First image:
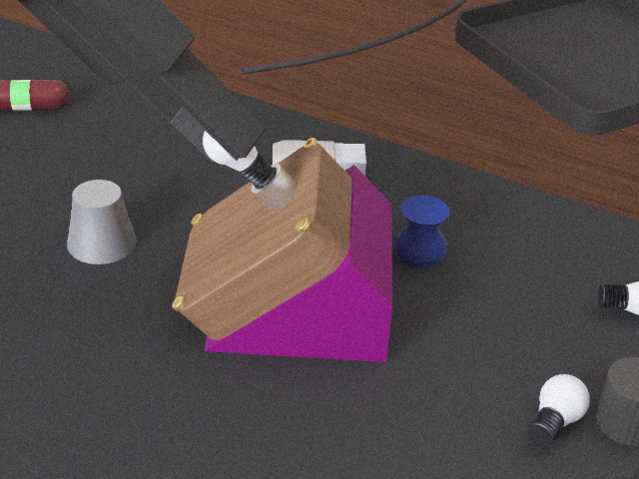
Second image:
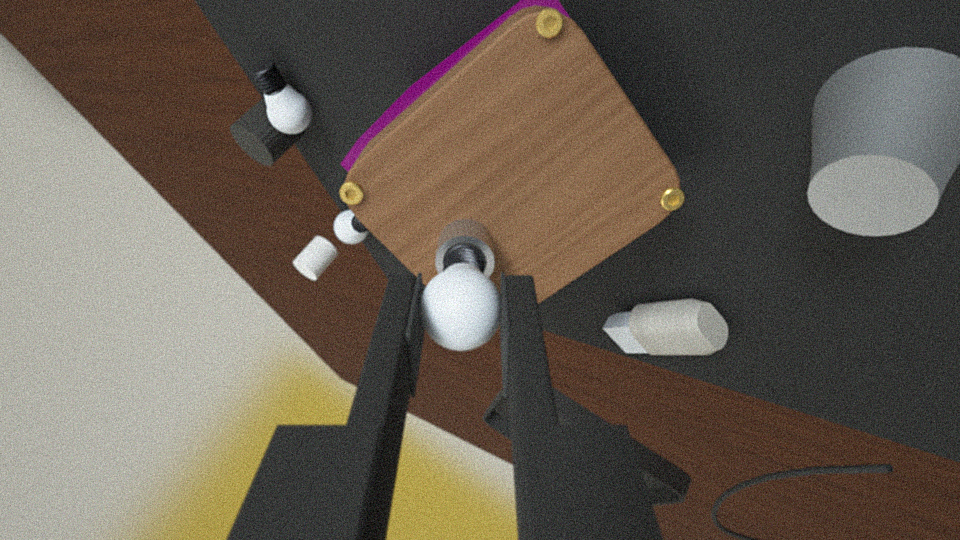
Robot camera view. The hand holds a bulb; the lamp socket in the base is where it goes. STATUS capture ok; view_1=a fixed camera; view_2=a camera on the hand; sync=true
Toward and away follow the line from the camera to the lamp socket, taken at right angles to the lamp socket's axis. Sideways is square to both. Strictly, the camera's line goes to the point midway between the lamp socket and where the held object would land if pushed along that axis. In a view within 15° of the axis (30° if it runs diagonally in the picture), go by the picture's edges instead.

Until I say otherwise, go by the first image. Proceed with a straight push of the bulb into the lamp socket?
Yes. It's lined up and straight, so slide it straight in.

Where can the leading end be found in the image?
[265, 178]

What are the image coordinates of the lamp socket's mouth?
[265, 178]

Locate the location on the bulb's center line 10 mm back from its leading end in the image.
[250, 163]

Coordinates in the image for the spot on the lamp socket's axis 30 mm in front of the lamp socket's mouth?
[220, 133]

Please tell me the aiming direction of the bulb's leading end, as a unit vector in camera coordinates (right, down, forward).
[0.64, 0.62, 0.45]

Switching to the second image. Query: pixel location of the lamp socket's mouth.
[464, 262]

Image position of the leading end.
[463, 261]

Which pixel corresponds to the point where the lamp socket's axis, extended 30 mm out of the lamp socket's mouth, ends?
[461, 320]

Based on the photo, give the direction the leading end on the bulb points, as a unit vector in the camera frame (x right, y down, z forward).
[0.00, -0.48, 0.88]

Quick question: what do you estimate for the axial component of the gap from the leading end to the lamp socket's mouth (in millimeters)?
0.2 mm

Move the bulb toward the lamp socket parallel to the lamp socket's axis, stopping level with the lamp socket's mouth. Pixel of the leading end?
[464, 261]

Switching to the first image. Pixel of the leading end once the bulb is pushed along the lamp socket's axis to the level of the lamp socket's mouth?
[265, 178]
